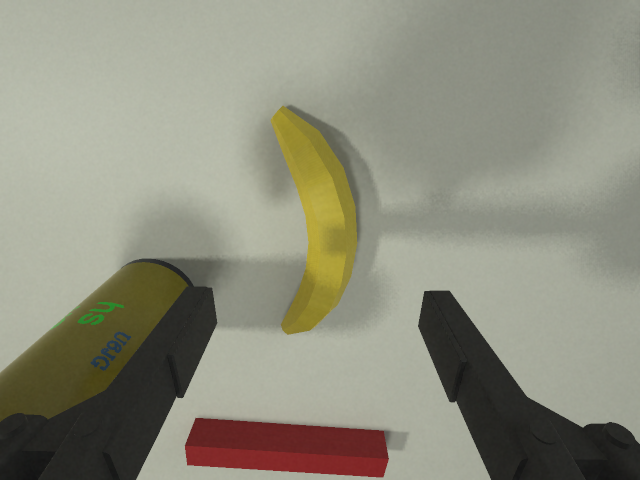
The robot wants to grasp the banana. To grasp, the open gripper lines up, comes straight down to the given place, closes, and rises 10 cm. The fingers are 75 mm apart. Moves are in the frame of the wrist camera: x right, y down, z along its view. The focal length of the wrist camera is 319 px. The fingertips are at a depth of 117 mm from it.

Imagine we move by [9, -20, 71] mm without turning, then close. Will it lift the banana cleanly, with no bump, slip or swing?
Yes.

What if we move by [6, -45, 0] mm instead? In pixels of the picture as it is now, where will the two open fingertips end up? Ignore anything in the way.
[231, 181] and [436, 184]

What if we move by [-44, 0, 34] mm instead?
[146, 290] and [305, 293]
